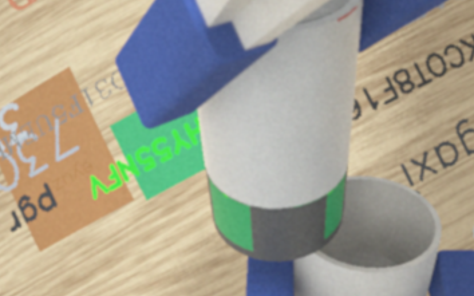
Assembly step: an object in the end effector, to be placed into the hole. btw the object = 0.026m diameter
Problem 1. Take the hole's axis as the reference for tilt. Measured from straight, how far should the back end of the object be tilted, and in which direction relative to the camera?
10°, away from the camera

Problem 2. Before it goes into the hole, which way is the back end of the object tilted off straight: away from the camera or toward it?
The back end is tilted 10° toward the camera.

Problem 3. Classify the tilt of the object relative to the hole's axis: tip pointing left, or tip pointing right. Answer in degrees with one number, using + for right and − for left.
1
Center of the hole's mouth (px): (368, 220)
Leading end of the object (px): (277, 209)
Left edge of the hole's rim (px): (300, 214)
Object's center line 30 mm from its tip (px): (275, 89)
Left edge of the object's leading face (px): (213, 205)
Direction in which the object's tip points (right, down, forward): [0.00, 0.66, 0.75]
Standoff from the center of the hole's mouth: 2.1 mm
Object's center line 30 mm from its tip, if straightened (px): (280, 73)
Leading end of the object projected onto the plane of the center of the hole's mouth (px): (277, 218)
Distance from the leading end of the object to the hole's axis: 18.2 mm
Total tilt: 10°
